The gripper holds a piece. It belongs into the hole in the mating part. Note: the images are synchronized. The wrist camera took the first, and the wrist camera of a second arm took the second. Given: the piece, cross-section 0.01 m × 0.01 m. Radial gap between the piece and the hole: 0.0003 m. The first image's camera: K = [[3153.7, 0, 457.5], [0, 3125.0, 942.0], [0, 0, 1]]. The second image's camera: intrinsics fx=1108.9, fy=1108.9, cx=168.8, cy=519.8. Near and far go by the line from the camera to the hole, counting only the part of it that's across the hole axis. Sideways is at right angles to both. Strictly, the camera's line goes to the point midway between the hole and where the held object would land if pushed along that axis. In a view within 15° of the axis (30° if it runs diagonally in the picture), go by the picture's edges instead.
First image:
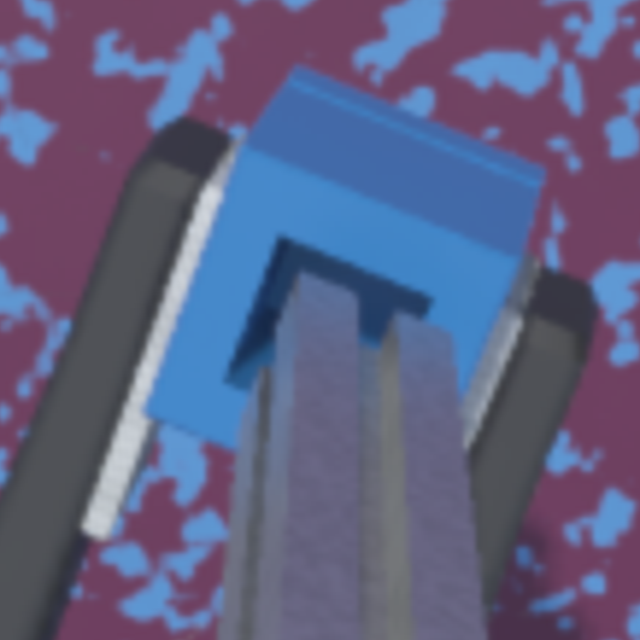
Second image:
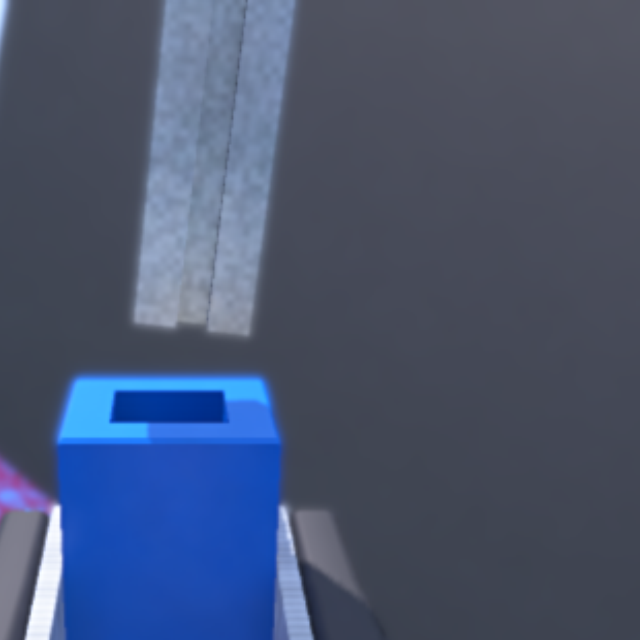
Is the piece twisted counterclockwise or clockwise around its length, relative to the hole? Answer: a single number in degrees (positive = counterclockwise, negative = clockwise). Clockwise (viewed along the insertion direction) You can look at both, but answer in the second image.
-1.0
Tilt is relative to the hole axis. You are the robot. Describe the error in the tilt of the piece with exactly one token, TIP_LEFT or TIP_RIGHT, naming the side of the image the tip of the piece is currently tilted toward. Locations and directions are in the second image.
TIP_LEFT
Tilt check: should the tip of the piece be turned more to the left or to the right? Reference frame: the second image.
right
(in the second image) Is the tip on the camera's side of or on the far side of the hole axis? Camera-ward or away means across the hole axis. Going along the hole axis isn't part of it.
Far side
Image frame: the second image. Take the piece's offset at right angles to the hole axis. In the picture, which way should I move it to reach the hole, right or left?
left
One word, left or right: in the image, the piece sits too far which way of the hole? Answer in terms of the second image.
right
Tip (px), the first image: [345, 375]
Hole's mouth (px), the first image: [327, 340]
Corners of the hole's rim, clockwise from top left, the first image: [278, 233], [434, 297], [374, 445], [222, 383]
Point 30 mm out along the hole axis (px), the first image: [261, 482]
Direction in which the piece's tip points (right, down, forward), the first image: [-0.03, -0.45, 0.89]
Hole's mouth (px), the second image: [169, 405]
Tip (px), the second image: [191, 318]
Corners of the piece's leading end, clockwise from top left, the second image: [138, 302], [243, 314], [249, 336], [133, 323]
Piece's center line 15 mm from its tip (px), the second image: [211, 143]
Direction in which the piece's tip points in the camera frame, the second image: [-0.11, 0.93, 0.36]
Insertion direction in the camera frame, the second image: [0.00, 0.92, 0.39]
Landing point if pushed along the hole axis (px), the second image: [190, 403]
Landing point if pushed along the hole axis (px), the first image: [360, 342]
